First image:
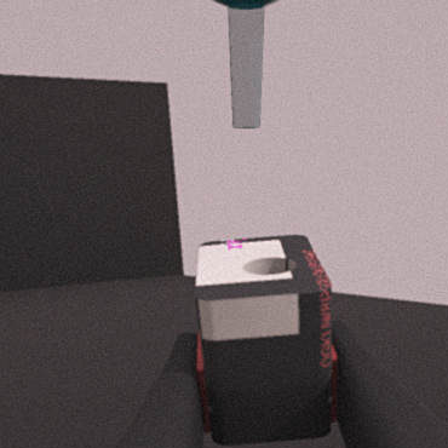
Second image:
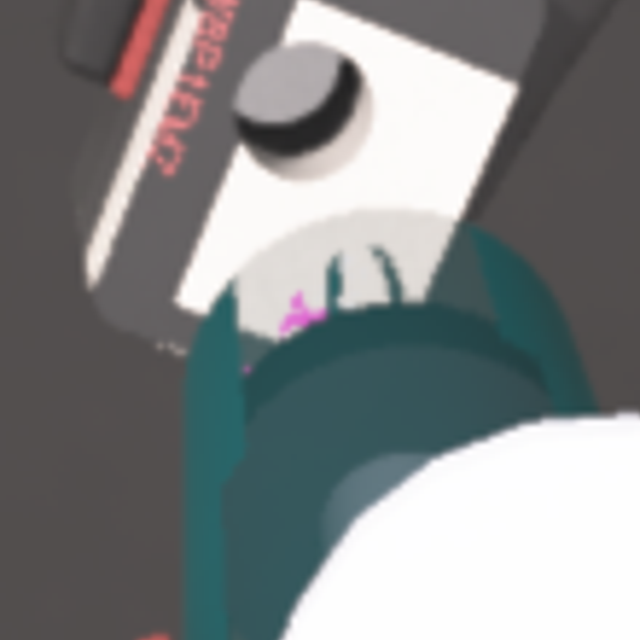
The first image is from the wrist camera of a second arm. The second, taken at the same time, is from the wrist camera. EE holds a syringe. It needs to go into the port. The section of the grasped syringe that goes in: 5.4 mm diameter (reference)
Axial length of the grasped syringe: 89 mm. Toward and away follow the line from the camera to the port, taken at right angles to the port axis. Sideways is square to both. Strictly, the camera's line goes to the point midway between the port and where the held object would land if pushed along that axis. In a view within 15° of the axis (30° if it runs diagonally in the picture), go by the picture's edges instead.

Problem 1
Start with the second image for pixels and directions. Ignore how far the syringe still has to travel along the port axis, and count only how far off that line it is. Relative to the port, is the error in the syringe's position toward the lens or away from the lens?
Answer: Away from the lens
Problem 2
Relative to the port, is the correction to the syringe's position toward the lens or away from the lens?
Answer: Toward the lens
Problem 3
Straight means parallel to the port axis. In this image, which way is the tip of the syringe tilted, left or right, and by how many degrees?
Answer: Right, 5 degrees
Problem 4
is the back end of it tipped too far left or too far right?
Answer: left
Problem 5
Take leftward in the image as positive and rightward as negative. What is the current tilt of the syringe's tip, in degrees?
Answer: -5°
